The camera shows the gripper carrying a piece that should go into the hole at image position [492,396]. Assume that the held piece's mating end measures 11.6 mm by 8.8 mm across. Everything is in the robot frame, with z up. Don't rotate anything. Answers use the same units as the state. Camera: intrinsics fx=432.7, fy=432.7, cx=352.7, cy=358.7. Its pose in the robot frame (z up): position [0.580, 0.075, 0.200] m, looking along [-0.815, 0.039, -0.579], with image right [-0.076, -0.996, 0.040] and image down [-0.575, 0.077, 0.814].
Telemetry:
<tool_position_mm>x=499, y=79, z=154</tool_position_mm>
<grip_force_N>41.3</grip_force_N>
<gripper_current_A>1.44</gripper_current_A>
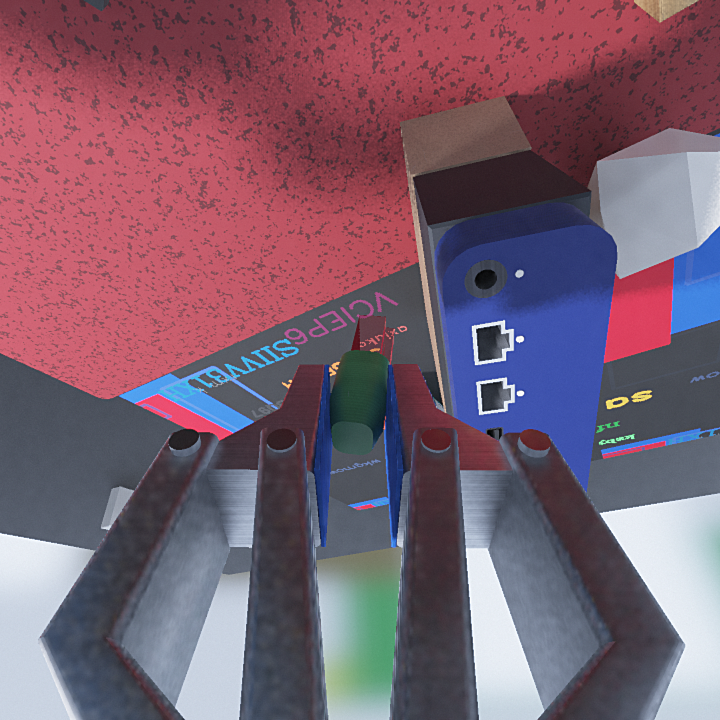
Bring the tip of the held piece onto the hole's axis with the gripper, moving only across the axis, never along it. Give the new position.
x=468, y=43, z=166
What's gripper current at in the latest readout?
1.44 A
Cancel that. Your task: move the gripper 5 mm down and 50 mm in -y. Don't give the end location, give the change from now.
x=0, y=-50, z=-5
